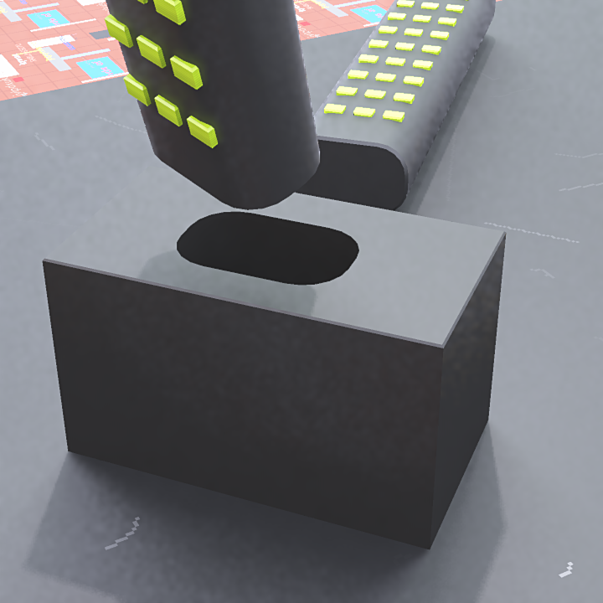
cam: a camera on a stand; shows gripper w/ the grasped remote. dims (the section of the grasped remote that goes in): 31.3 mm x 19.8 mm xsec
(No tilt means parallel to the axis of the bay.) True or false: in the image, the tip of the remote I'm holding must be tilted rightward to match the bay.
False
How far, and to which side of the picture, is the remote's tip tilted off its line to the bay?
8.3° to the right
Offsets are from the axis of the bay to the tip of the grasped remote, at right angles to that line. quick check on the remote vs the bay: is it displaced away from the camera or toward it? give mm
away from the camera, 2.7 mm
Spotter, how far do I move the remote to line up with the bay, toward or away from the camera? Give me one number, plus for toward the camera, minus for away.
+2.7 mm
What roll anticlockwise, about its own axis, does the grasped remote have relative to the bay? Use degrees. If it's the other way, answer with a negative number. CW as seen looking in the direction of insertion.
-24.5
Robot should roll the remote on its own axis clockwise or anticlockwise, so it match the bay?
anticlockwise
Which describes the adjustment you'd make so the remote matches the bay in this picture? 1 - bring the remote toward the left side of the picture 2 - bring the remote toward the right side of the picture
2
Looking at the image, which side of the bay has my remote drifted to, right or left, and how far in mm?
Left, 5.2 mm
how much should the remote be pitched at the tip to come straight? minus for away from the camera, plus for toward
+18.3°
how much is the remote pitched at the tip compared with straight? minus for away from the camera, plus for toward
-18.3°
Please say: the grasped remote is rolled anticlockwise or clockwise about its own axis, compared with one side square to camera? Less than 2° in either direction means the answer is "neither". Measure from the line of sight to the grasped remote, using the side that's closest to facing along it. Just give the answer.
Anticlockwise
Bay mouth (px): (267, 246)
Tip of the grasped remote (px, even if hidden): (234, 151)
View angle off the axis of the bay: 59.9°
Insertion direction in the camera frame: [0.01, 0.84, 0.54]
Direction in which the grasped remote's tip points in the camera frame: [0.13, 0.62, 0.77]
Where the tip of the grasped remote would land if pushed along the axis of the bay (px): (238, 239)
